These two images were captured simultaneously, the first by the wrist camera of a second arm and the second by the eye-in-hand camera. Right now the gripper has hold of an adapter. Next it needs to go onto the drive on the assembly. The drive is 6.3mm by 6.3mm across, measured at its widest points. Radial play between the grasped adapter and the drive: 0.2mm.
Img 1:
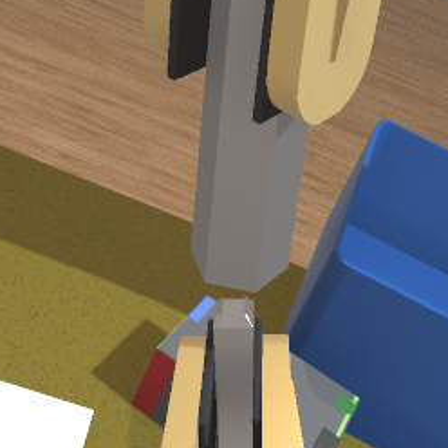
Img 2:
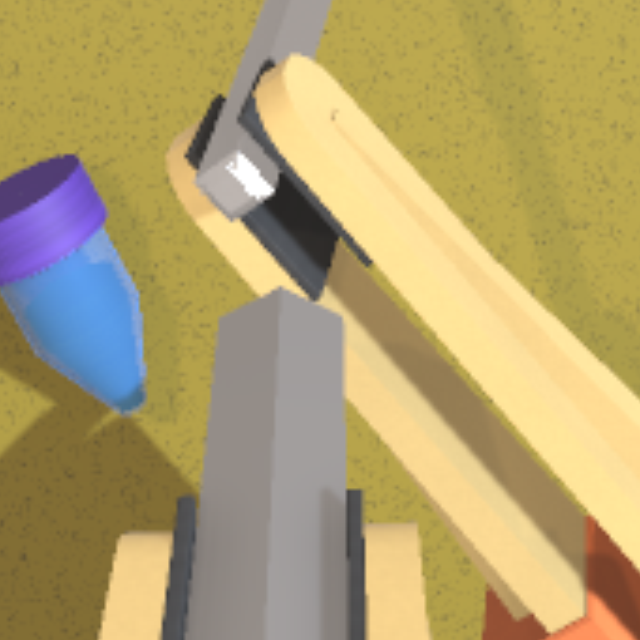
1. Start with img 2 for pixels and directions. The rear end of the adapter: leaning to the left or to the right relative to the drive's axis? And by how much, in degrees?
Right, 7 degrees

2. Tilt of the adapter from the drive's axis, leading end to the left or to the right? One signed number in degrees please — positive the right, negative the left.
-7

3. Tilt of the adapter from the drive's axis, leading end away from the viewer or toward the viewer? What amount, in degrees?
Away, 4 degrees

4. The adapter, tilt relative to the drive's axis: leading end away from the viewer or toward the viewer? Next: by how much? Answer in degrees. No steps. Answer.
Away, 4 degrees

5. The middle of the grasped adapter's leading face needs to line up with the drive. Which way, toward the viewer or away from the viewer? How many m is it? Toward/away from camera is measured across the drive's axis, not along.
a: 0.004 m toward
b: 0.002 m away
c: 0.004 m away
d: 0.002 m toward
a

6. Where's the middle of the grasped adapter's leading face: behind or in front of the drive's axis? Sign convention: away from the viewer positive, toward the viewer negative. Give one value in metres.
0.004

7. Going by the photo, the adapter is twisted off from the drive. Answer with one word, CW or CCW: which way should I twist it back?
CCW

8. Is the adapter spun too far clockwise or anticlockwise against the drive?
clockwise

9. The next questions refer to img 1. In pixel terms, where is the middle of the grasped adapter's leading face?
(238, 260)

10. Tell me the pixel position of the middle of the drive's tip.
(233, 306)

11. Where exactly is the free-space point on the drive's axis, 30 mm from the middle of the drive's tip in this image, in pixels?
(227, 139)

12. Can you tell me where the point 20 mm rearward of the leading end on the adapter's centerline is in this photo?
(253, 137)

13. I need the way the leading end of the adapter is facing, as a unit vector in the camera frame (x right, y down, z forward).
[-0.12, 0.90, 0.42]

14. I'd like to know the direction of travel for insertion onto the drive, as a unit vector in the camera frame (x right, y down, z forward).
[0.00, 0.93, 0.37]

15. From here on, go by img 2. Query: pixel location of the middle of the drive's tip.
(231, 193)

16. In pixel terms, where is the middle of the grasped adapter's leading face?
(281, 346)

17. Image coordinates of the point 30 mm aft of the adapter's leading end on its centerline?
(272, 559)

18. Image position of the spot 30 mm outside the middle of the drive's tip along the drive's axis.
(170, 368)

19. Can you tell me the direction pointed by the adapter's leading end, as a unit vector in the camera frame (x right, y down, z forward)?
[-0.05, -0.34, 0.94]

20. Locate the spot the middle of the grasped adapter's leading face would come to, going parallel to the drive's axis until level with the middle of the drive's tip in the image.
(305, 253)

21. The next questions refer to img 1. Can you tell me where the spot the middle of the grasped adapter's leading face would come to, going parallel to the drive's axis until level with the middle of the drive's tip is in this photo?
(242, 353)
